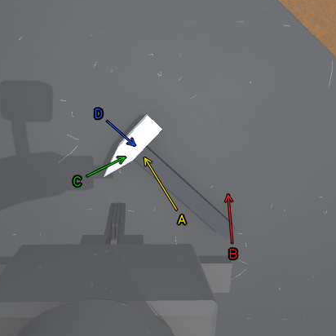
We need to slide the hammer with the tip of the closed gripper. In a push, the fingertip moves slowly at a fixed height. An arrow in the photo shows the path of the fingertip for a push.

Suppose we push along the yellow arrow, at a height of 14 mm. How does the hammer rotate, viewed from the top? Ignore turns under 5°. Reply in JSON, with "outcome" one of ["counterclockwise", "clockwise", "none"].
{"outcome": "counterclockwise"}
